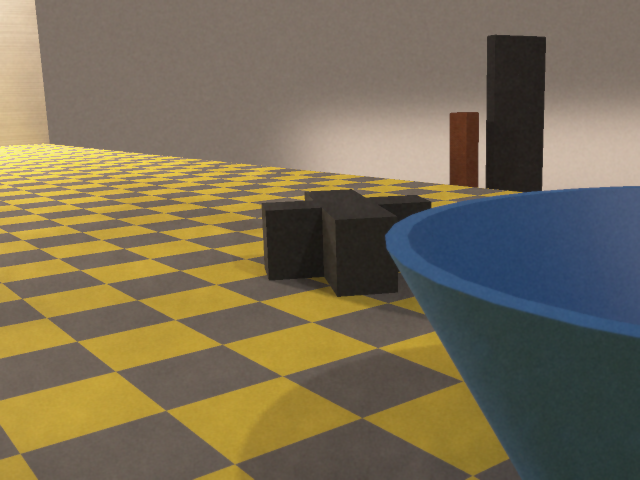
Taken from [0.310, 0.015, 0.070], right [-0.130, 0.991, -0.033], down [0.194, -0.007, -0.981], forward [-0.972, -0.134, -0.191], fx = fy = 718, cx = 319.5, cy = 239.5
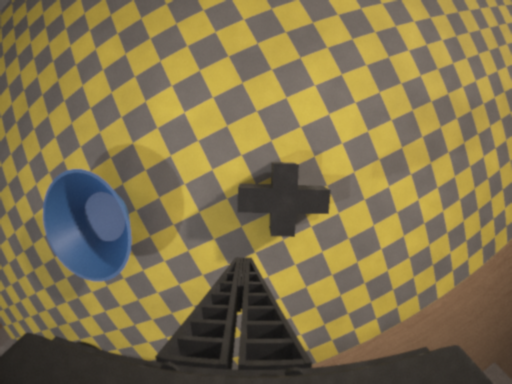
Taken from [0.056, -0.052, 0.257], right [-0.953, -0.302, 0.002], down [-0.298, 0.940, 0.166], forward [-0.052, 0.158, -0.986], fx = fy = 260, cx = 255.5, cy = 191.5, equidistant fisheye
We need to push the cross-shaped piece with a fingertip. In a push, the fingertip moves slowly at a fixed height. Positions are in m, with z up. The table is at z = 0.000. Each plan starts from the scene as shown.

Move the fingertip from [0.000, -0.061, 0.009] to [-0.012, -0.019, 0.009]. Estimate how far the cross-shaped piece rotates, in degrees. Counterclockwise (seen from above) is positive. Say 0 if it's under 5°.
-26

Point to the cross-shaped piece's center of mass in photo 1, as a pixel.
[345, 235]

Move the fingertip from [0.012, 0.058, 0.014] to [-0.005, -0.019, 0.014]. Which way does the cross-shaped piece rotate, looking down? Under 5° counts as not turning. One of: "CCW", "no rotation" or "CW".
CCW

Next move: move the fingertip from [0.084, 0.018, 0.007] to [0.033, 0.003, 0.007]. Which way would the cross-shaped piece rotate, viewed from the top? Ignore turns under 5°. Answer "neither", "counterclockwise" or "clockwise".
counterclockwise

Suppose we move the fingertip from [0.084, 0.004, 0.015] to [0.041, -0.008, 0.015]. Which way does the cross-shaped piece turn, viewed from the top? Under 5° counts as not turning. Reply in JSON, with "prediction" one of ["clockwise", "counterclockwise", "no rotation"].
{"prediction": "no rotation"}

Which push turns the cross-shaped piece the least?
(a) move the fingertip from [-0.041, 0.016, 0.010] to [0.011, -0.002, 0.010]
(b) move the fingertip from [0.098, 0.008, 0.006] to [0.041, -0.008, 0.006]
(b)

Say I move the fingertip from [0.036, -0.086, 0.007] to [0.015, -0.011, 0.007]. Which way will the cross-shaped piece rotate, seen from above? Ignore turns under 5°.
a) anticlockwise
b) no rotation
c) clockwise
b

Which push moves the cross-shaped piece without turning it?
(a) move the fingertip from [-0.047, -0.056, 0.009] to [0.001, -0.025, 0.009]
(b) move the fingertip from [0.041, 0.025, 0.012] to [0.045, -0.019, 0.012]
(a)

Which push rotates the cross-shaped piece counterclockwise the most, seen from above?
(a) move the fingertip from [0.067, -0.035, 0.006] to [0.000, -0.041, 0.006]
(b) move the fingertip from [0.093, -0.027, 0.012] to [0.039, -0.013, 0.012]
(b)
